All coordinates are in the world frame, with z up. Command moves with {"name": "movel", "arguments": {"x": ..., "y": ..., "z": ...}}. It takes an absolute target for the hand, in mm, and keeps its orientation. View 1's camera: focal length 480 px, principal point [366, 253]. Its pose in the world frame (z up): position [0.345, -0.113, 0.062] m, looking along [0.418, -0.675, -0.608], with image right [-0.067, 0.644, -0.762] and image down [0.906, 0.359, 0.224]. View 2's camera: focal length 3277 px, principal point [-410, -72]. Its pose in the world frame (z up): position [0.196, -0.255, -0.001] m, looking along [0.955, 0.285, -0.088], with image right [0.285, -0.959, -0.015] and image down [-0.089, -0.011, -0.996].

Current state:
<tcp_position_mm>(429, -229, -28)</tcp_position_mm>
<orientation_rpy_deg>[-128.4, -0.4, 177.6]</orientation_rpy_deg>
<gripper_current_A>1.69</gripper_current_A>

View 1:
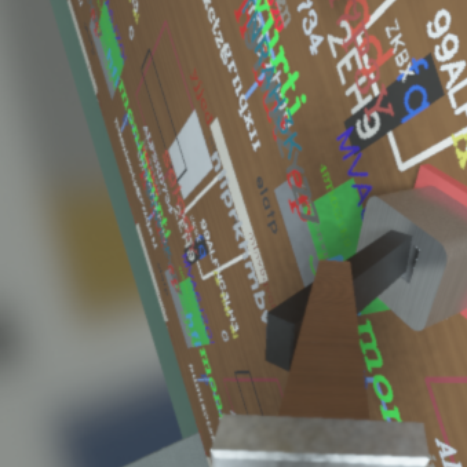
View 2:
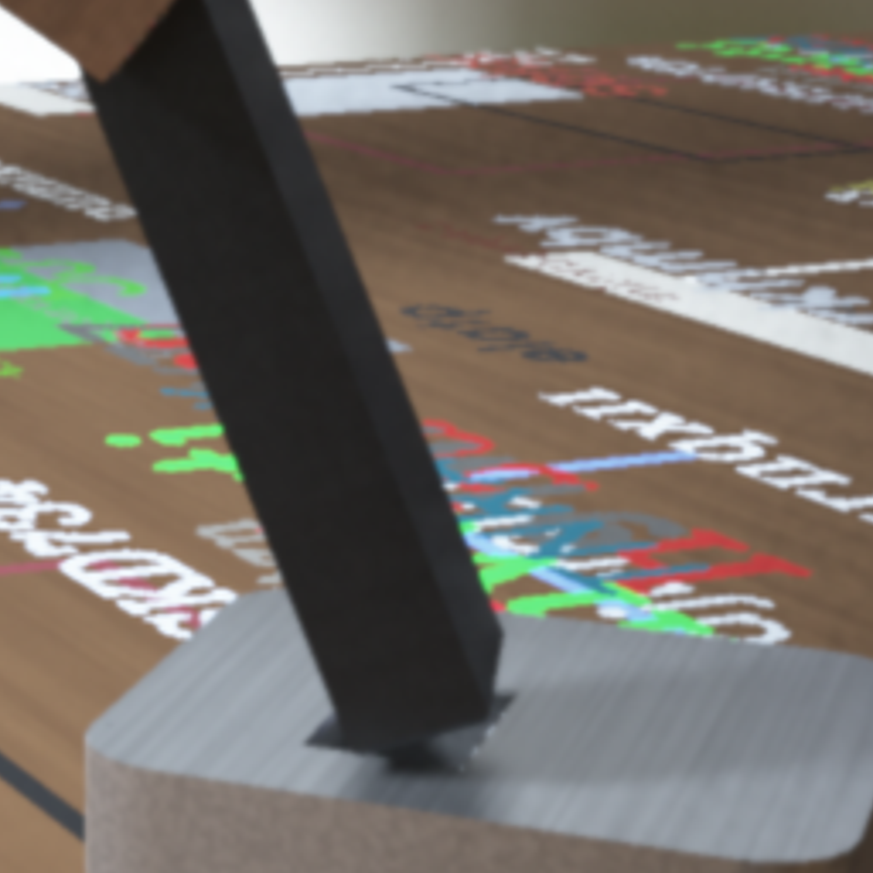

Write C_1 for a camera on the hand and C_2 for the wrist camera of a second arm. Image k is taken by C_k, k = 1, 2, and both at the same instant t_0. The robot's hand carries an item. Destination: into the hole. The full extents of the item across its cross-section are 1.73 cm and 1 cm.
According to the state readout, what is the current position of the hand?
(429, -229, -28)
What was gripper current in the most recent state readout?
1.69 A
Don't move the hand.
{"name": "movel", "arguments": {"x": 429, "y": -229, "z": -28}}
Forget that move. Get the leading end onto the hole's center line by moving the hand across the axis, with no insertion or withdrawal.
{"name": "movel", "arguments": {"x": 434, "y": -227, "z": -28}}
